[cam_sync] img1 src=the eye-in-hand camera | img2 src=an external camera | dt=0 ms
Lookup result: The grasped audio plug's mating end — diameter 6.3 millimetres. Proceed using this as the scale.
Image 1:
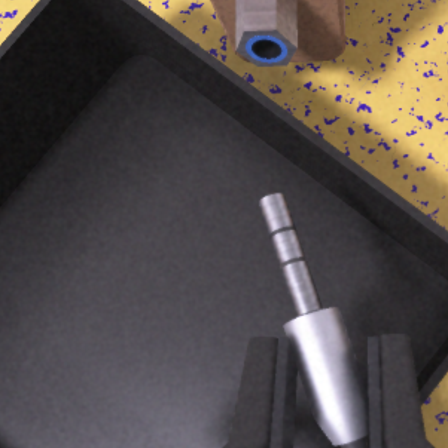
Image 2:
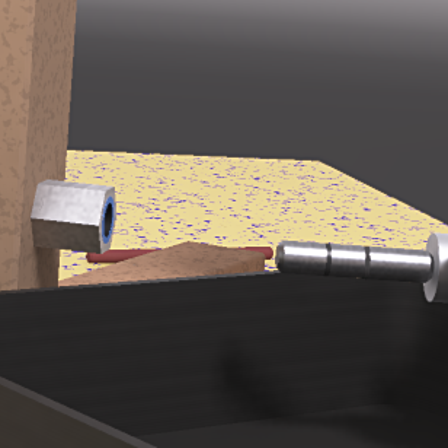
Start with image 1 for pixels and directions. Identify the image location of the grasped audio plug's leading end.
[270, 196]
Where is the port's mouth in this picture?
[266, 49]
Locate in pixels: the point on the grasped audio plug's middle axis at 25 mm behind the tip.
[304, 296]
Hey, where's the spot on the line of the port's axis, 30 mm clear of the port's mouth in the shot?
[267, 174]
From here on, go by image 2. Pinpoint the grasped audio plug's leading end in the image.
[277, 256]
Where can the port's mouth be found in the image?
[107, 220]
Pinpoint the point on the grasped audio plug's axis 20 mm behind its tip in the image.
[379, 263]
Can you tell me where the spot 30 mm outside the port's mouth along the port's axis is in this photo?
[257, 237]
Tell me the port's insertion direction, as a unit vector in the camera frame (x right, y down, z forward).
[-0.96, -0.09, 0.28]
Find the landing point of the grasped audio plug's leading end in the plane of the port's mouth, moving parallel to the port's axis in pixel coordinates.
[106, 236]
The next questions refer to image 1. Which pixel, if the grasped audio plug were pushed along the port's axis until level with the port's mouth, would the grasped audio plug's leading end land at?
[269, 58]
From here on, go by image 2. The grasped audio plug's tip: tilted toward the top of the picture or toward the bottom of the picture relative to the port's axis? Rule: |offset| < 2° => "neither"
Down
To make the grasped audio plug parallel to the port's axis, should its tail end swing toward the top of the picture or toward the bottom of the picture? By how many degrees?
Down, 2°
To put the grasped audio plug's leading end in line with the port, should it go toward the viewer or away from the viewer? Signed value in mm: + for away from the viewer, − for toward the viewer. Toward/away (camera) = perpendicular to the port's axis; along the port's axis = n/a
-1
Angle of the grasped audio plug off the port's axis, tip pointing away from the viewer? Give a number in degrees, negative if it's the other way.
-18
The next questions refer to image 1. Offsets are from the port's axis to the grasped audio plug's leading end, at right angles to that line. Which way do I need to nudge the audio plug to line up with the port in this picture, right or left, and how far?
Left, 1 mm
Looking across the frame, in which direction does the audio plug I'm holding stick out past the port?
To the right.
